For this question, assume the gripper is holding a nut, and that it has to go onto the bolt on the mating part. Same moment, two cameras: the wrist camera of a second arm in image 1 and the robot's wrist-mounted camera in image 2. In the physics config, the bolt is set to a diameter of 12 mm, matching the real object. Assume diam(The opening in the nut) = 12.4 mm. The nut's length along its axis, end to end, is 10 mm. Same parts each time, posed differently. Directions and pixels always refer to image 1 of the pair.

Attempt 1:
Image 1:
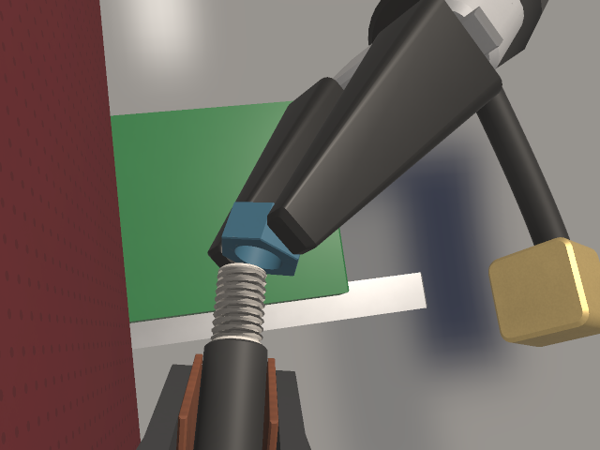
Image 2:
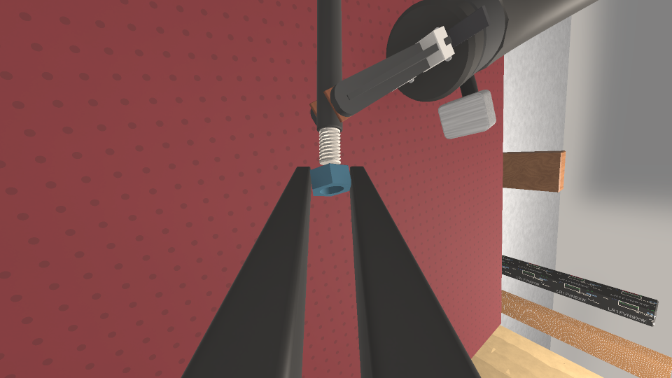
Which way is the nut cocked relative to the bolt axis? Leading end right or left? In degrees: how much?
left, 13°
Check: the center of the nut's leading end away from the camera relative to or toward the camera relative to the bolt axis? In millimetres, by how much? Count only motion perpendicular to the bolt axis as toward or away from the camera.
away, 3.0 mm
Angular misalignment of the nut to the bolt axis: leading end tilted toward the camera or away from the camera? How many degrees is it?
away, 2°
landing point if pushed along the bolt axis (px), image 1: [257, 278]
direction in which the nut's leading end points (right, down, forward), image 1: [-0.26, 0.86, -0.44]

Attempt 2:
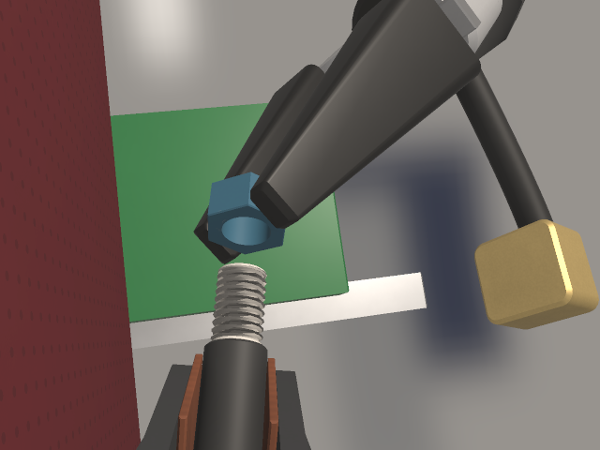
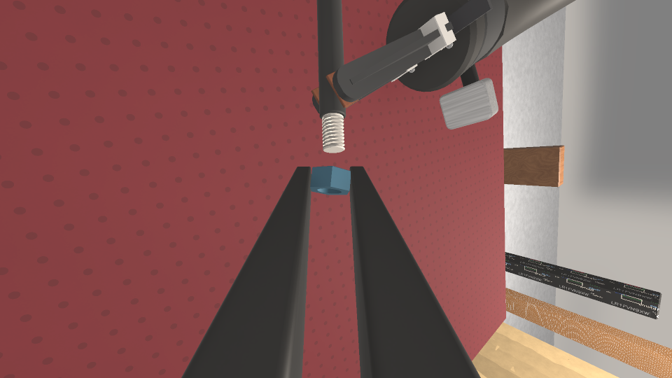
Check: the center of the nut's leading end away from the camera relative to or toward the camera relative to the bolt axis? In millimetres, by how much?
away, 2.0 mm
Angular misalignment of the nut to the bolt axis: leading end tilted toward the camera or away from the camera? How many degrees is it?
toward, 8°
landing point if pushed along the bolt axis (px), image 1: [242, 275]
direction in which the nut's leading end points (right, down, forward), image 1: [-0.02, 0.81, -0.58]

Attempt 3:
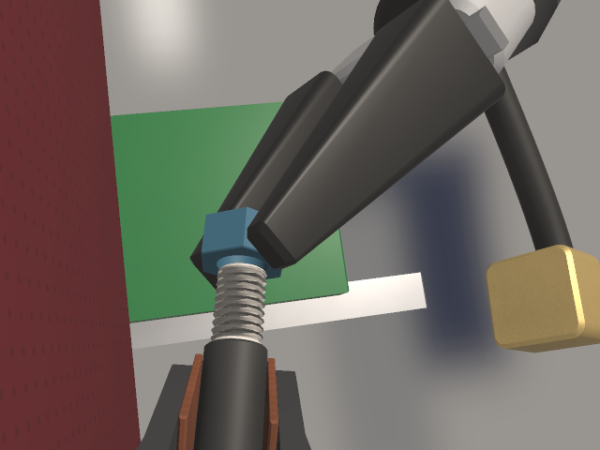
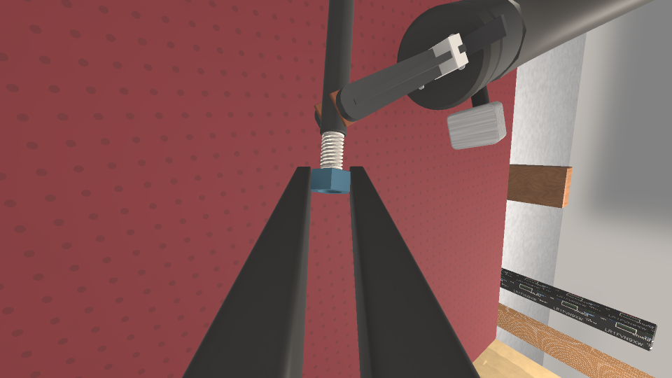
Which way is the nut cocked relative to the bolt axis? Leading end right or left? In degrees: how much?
0°
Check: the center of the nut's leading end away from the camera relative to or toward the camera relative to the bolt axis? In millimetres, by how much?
toward, 0.1 mm
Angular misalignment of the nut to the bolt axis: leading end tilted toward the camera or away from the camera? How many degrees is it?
0°
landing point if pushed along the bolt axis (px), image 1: [241, 272]
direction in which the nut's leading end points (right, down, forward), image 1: [-0.04, 0.89, -0.46]

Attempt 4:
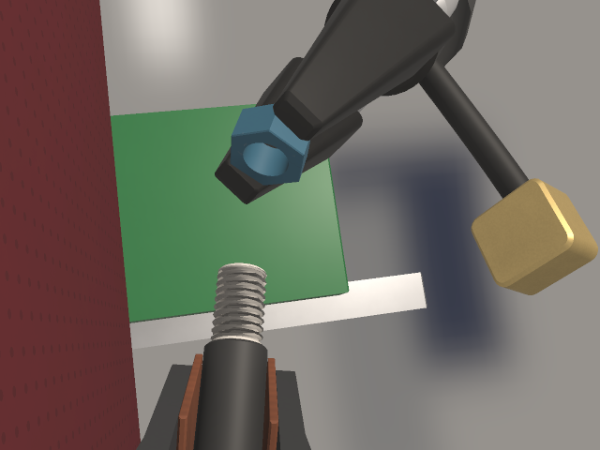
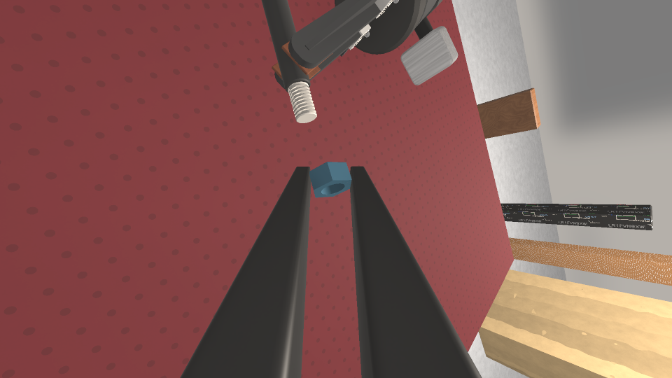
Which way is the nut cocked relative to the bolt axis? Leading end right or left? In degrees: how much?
left, 13°
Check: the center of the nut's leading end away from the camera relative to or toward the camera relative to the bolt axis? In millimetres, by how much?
toward, 1.6 mm
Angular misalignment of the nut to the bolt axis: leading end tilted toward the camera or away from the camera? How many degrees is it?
toward, 8°
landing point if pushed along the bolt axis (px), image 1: [258, 270]
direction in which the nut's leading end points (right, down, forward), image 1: [-0.23, 0.78, -0.58]
